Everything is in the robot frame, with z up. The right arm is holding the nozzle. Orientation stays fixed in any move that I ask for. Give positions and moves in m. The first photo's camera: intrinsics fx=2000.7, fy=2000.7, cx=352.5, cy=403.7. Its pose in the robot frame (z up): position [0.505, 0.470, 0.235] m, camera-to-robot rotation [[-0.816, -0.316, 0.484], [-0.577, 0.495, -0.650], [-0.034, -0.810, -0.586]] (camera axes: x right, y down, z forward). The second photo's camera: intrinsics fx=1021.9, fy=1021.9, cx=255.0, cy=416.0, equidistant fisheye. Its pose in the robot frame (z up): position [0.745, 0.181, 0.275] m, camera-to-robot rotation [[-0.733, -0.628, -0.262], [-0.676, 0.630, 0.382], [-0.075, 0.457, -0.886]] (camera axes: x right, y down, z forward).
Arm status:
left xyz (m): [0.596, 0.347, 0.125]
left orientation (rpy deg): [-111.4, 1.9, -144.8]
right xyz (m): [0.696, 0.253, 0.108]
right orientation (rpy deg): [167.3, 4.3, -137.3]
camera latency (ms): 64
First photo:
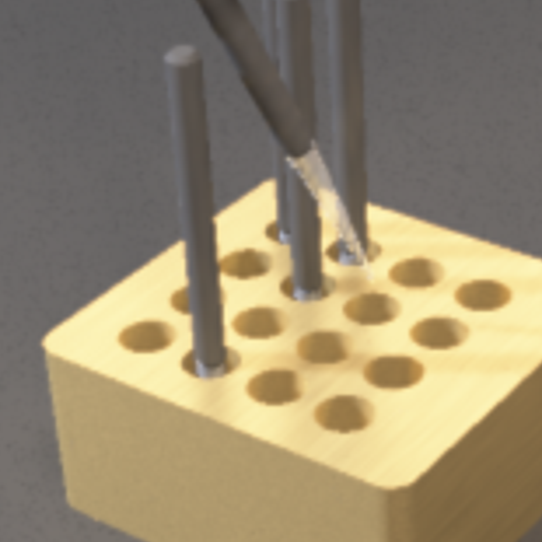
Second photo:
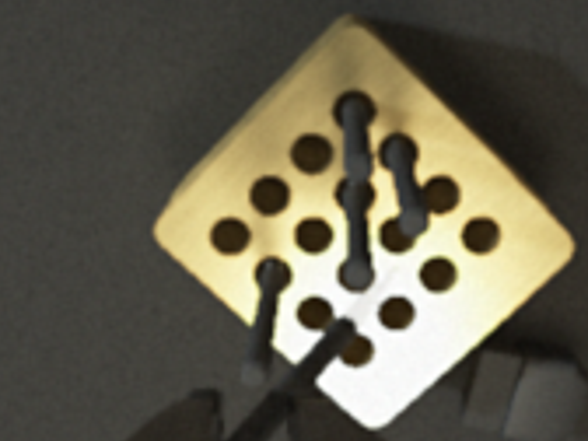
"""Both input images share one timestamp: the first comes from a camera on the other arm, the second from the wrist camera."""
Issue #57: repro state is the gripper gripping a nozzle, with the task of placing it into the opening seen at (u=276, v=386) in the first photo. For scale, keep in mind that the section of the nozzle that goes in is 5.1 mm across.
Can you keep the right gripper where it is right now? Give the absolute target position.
[0.696, 0.253, 0.108]
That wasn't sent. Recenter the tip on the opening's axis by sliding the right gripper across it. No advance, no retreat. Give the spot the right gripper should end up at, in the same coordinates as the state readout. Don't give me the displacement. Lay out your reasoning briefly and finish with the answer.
Now at [0.696, 0.253, 0.108]
Move by [0.003, 0.025, 0.000]
x: 0.696 + 0.003 = 0.699
y: 0.253 + 0.025 = 0.278
z: 0.108 + 0.000 = 0.108
Answer: [0.699, 0.278, 0.108]
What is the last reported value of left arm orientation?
[-111.4, 1.9, -144.8]
